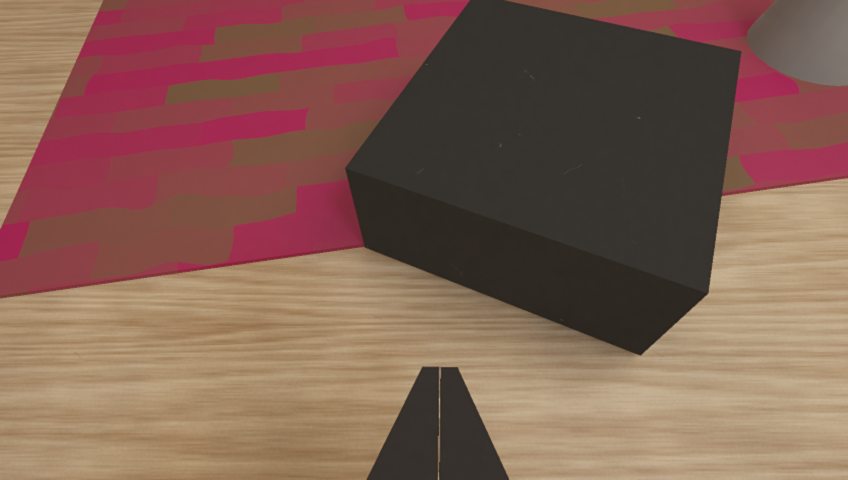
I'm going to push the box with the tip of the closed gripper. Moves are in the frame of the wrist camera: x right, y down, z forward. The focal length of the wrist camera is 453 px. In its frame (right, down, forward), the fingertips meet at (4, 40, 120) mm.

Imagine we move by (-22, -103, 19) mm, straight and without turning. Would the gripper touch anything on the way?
No

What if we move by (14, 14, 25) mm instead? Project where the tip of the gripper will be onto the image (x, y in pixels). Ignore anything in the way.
(481, 408)

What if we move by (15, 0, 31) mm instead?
(482, 359)
